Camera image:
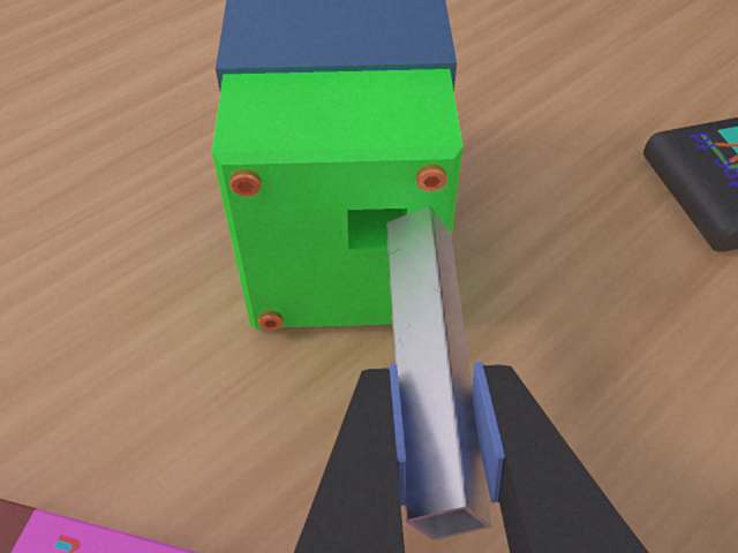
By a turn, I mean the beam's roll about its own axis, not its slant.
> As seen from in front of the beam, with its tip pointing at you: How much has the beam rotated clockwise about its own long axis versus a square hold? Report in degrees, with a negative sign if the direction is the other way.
28.9
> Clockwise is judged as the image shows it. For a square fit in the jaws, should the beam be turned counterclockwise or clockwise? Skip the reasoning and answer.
Clockwise
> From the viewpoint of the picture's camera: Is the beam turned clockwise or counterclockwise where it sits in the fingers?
Counterclockwise
